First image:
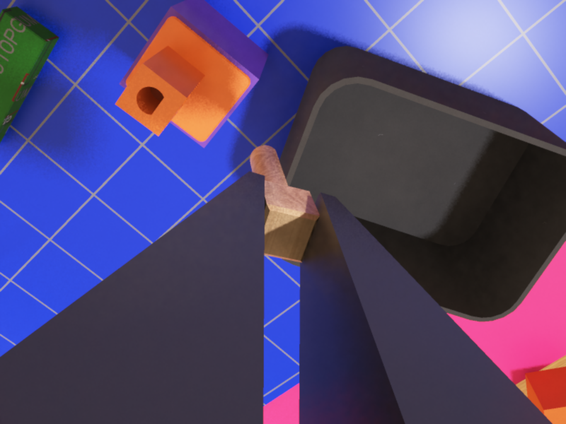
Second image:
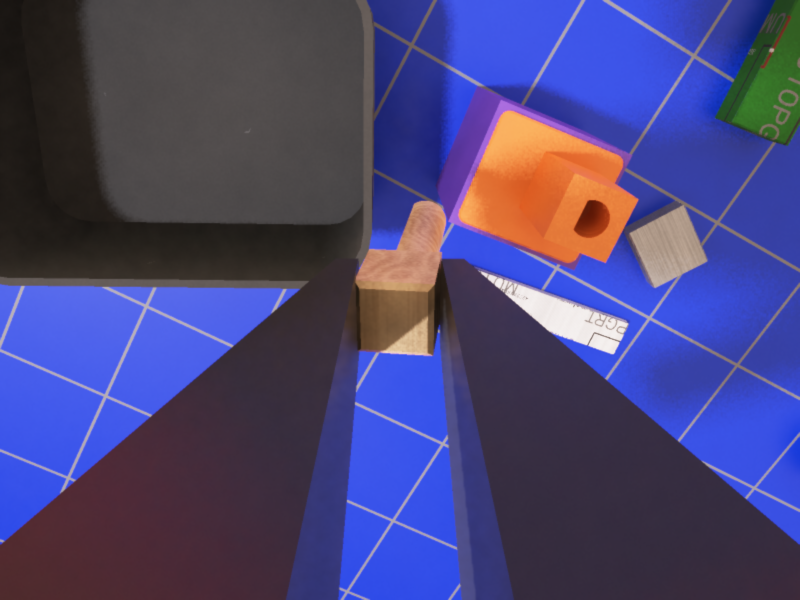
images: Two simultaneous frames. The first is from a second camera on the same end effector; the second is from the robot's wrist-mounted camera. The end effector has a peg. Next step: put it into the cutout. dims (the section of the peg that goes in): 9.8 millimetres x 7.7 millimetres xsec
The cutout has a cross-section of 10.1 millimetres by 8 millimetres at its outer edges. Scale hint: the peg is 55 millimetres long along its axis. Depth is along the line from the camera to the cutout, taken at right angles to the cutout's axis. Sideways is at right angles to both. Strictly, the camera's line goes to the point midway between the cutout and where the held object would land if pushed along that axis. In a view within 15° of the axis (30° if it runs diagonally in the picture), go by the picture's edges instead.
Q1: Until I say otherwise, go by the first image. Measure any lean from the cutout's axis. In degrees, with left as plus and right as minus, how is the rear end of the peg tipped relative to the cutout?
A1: -8°
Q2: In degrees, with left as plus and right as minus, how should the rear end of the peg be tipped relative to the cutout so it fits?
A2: +8°
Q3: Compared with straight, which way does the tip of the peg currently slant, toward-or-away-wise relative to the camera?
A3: Away from the camera
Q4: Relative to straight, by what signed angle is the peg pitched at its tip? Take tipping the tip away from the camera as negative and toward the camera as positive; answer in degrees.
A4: -6°
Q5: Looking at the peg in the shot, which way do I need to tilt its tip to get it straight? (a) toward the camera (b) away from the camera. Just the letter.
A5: a
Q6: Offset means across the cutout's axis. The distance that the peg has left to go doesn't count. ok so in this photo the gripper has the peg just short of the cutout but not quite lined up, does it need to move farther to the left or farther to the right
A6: farther to the left
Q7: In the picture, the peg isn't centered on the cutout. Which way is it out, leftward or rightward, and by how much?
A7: Rightward, 43.1 mm
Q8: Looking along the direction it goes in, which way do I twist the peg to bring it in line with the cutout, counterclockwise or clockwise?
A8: Twist it 22° clockwise.
